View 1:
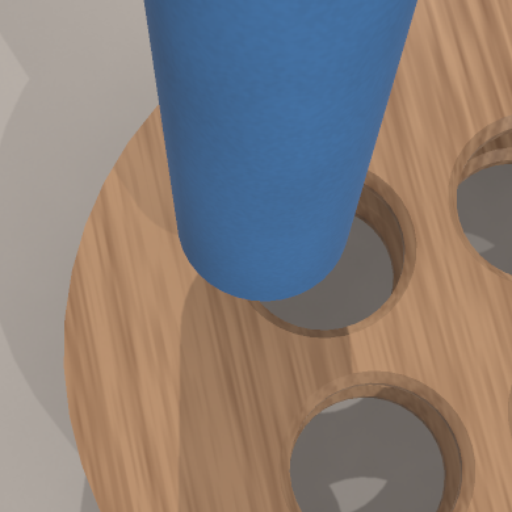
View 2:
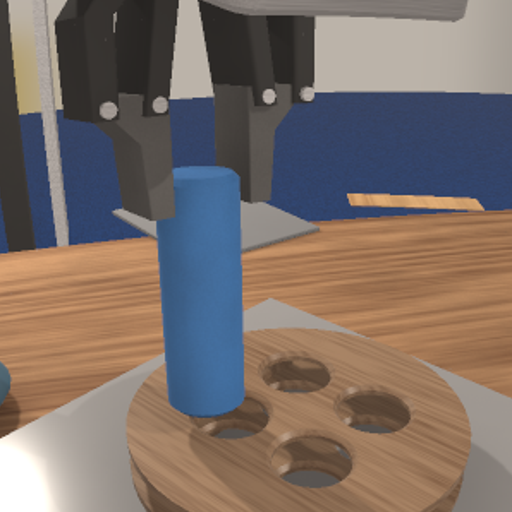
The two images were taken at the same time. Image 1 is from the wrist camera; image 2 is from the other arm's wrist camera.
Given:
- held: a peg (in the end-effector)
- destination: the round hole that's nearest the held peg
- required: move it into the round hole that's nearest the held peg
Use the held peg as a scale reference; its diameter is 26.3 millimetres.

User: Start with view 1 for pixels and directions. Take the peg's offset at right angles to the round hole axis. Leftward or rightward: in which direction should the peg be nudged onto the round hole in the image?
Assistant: Rightward

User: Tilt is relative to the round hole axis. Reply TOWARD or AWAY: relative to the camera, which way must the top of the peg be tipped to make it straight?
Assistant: TOWARD

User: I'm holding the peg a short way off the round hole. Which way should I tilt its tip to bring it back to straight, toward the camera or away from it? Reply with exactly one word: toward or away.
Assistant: away

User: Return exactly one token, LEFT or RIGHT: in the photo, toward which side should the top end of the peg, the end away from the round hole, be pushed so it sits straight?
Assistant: LEFT
